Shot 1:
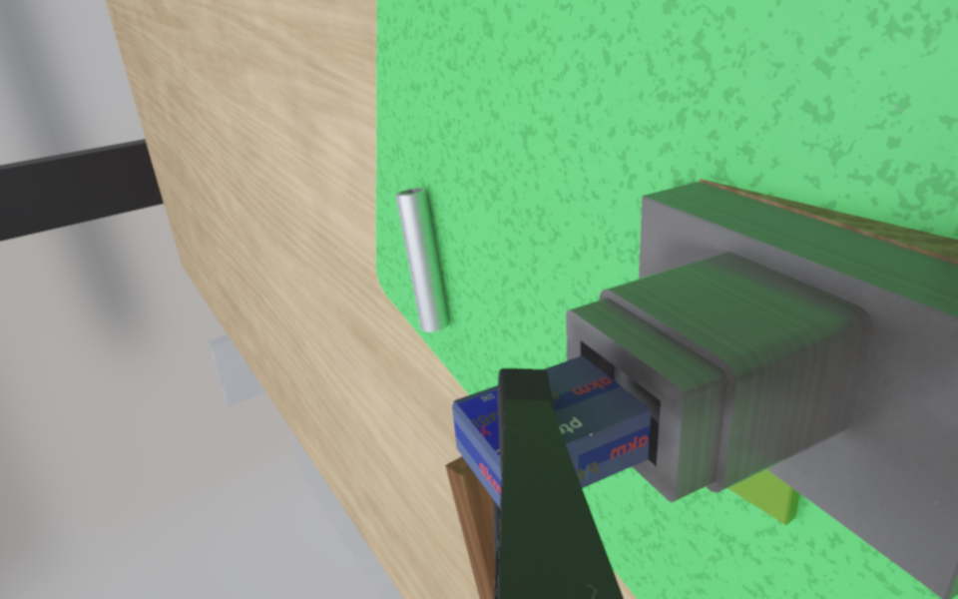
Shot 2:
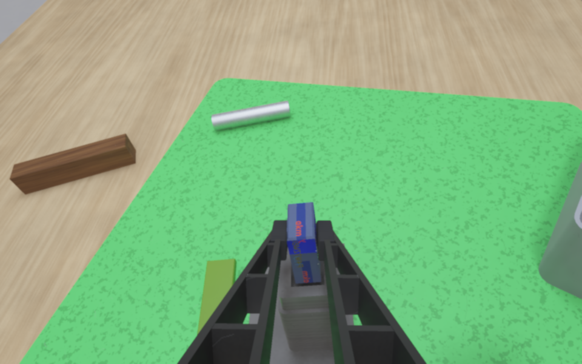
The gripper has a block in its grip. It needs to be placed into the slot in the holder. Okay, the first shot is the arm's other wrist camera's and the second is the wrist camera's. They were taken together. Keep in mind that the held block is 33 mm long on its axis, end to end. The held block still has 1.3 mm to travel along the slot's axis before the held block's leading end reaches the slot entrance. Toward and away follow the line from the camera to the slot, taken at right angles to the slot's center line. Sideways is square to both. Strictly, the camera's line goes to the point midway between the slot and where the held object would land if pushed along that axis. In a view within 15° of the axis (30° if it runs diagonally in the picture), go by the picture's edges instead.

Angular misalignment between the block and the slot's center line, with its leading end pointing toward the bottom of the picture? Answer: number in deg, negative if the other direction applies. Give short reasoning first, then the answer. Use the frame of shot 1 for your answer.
Leading end at (616, 403)
30 mm back along its center line: (489, 453)
If it were straight, that would be at (489, 453)
The difference has a component of 0.2 px toward the bottom of the picture
At about 5.34 px/mm, that's 0.2 / 5.34 = 0.0 mm
Its back end leans asin(0.0 / 30) = 0° that way
Answer: 0

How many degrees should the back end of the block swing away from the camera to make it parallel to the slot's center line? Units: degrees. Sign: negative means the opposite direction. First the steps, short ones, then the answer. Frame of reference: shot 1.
Leading end at (616, 403)
30 mm back along its center line: (489, 453)
If it were straight, that would be at (489, 453)
The difference has a component of 0.0 px further from the camera
At about 1.61 px/mm, that's 0.0 / 1.61 = 0.0 mm
Its back end leans asin(0.0 / 30) = 0° that way
Answer: 0

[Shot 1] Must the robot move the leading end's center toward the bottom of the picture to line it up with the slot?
No

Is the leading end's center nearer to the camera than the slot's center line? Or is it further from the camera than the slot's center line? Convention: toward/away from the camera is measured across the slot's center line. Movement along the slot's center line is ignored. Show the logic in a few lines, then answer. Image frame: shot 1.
Shot 1: leading end at (616, 403), slot at (616, 400)
Shot 2: leading end at (308, 264), slot at (307, 263)
Let g be the gap along the axis, d the offset away from shot 1's camera, and s the offset downward in shot 1
s ≈ 0.7 mm
In shot 1 it looks 0.2 mm out along the axis: 0.87 g + 0.5 d = 0.2
In shot 2 it looks 0.4 mm across the axis (right is positive): -0.59 d - 0.81 s = 0.4
Solving: g = 1.2 mm, d = -1.6 mm
Answer: Nearer
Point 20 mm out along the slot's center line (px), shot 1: (535, 431)
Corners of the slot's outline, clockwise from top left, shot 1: (580, 339), (660, 400), (656, 467), (580, 399)
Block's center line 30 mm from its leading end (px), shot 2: (301, 223)
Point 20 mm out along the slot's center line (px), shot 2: (302, 237)
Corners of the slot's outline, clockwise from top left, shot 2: (291, 244), (321, 241), (324, 284), (290, 287)
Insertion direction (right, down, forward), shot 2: [0.13, 0.76, 0.63]
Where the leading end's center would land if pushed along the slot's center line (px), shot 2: (308, 266)
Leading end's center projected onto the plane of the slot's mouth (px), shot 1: (621, 401)
